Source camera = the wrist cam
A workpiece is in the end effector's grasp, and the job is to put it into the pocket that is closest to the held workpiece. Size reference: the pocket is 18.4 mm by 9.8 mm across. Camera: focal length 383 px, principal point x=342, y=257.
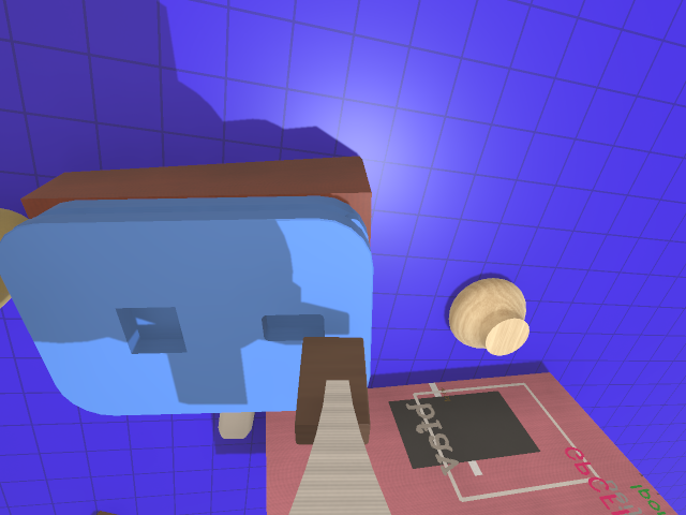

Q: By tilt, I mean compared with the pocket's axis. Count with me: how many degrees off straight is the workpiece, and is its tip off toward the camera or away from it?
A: 6 degrees, toward the camera.
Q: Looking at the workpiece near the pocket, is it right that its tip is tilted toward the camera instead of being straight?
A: Yes
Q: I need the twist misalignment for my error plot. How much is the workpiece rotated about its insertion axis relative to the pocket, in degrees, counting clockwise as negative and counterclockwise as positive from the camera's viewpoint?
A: -2°
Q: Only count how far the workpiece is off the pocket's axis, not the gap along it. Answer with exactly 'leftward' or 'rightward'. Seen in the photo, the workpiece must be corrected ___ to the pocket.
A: leftward
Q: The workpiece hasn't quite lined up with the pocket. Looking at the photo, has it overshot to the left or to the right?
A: It has overshot to the right.
